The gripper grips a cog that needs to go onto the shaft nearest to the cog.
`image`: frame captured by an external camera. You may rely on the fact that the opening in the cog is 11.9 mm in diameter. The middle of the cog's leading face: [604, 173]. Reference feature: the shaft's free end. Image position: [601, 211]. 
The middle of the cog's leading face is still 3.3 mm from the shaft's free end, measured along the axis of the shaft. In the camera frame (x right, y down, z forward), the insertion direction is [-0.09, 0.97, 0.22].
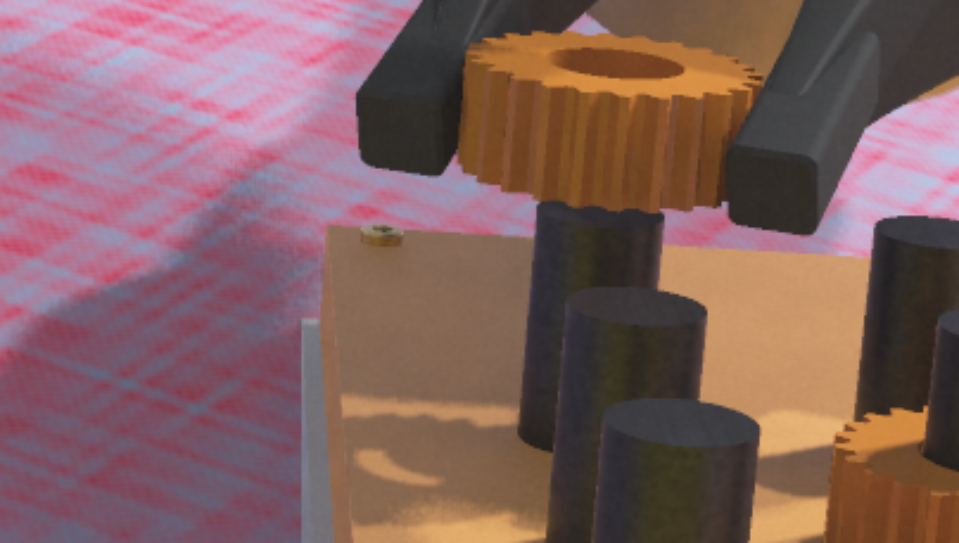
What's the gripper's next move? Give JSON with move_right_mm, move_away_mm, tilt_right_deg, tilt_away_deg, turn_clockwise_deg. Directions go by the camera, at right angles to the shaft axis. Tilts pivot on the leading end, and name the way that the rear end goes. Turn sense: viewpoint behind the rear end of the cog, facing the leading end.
{"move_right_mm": 0.0, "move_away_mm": 0.0, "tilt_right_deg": 0, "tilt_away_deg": 0, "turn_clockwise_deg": 0}

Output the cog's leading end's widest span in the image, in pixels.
265 px

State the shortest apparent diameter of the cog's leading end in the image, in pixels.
63 px

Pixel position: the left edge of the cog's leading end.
[472, 161]

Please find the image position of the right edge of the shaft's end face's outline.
[665, 217]

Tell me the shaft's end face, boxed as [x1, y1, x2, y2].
[537, 195, 665, 228]

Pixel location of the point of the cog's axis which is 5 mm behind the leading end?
[610, 116]

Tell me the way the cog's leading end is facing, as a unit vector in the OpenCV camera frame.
[-0.10, 0.97, 0.23]

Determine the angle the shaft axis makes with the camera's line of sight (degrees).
76 deg

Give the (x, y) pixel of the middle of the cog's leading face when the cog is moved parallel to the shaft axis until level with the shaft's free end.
[601, 211]

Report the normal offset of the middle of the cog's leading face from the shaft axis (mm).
0.0 mm
